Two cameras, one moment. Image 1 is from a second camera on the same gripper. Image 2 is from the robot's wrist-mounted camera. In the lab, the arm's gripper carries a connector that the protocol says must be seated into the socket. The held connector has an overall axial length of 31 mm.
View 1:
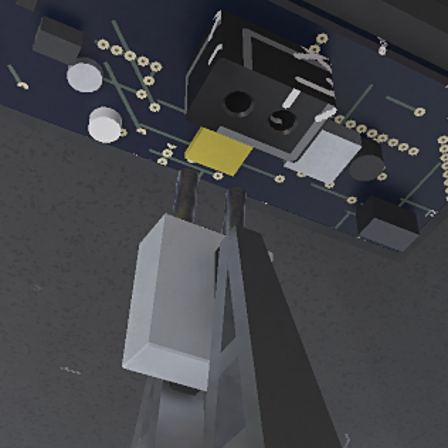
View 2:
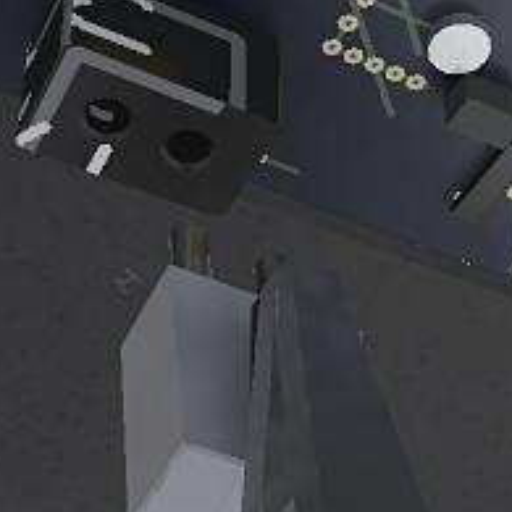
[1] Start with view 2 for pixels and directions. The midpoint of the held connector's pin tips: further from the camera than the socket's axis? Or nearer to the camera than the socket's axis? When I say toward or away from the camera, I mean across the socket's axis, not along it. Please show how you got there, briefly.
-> View 2: tip at [230, 253], socket at [148, 135]
View 1: tip at [212, 184], socket at [260, 113]
Let g be the gap along the axis, d the offset away from view 2's camera, and s the offset to the right in view 2
s ≈ 7.5 mm
In view 2 it looks 9.2 mm out along the axis: 0.67 g + 0.74 d - 0.03 s = 9.2
In view 1 it looks 9.7 mm out along the axis: 0.63 g - 0.77 d - 0.11 s = 9.7
Solving: g = 15.3 mm, d = -1.1 mm
Final answer: Nearer
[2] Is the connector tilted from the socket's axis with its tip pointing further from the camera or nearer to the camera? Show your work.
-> If it were straight, the connector would be seen about 46° from end-on
It's seen about 37° from end-on
Its rear end leans 46 - 37 = 9° nearer to the camera, so its tip points further from the camera
Final answer: Further
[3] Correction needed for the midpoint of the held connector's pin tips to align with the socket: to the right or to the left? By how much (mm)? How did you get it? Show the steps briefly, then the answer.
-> Tip at [230, 253], socket at [148, 135]
Gap along the axis ≈ 15.2 mm
Pushed straight in, it lands at [231, 130]
Its miss has a component of 83.1 px to the right
Scale that way ≈ 11.04 px/mm
Offset = 83.1 / 11.04 = 7.5 mm
Final answer: Left, 7.5 mm
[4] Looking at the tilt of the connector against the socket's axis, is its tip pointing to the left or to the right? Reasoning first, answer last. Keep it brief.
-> Tip at [230, 253]
10 mm back along its center line: [240, 328]
If it were straight, that would be at [229, 343]
The difference has a component of 9.2 px to the right
At about 12.35 px/mm, that's 9.2 / 12.35 = 0.7 mm
Its rear end leans asin(0.7 / 10) = 4° that way, so its tip points to the left
Final answer: Left
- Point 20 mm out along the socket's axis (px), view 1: [264, 203]
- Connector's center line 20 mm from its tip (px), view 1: [200, 300]
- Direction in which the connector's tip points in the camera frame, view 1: [0.08, -0.90, 0.43]
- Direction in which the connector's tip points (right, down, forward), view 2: [-0.09, -0.72, 0.69]
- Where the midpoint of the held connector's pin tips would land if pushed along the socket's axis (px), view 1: [212, 116]
